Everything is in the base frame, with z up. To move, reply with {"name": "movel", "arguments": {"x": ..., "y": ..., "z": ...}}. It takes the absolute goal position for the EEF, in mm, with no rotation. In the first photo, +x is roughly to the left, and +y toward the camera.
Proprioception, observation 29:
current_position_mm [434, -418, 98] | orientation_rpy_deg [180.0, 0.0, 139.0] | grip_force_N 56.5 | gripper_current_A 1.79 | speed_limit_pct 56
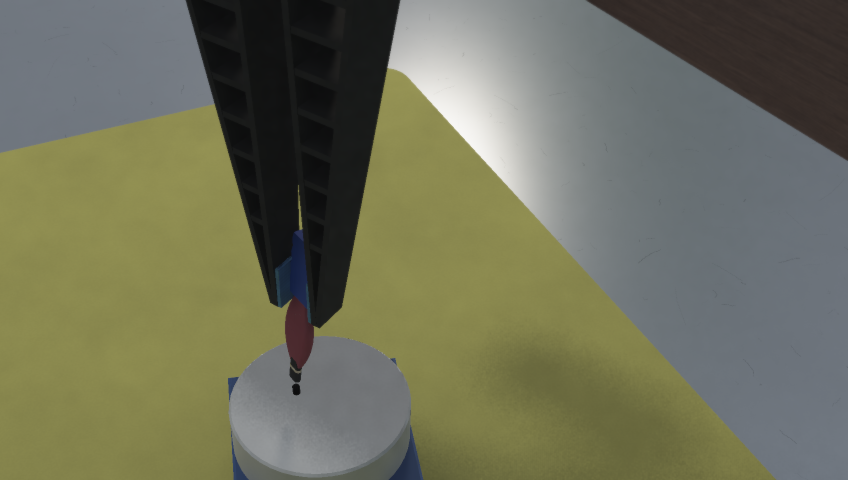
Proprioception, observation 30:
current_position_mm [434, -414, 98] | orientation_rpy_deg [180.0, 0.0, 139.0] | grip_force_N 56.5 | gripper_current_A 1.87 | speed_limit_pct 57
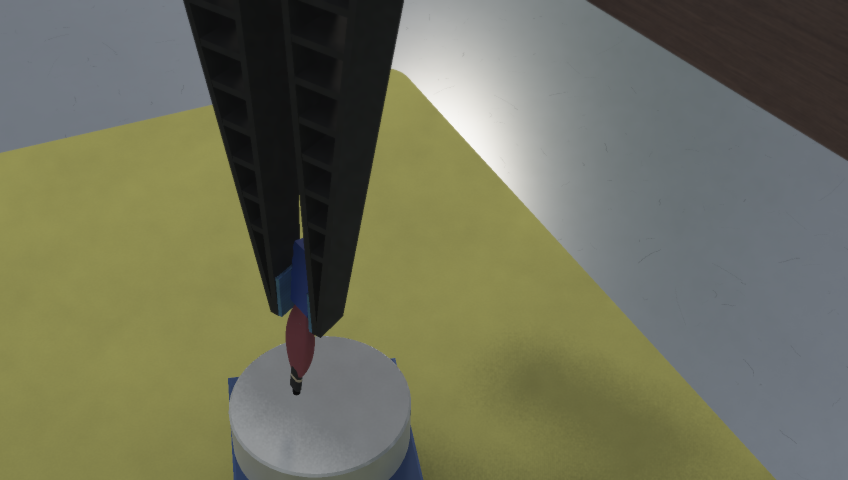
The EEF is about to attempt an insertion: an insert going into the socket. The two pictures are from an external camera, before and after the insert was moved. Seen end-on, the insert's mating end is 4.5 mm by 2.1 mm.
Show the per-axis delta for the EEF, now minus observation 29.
[0, 4, 0]
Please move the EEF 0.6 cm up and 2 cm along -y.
{"name": "movel", "arguments": {"x": 434, "y": -434, "z": 104}}
